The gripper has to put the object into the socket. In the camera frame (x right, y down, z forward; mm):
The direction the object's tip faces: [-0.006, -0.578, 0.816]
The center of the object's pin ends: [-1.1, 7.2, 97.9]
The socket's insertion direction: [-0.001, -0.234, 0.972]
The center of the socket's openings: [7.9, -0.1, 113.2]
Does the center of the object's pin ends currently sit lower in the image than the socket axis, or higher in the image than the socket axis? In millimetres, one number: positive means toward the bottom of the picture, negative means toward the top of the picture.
4
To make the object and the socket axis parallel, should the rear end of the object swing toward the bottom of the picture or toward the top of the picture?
up
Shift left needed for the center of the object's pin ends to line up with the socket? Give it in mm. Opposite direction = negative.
-9
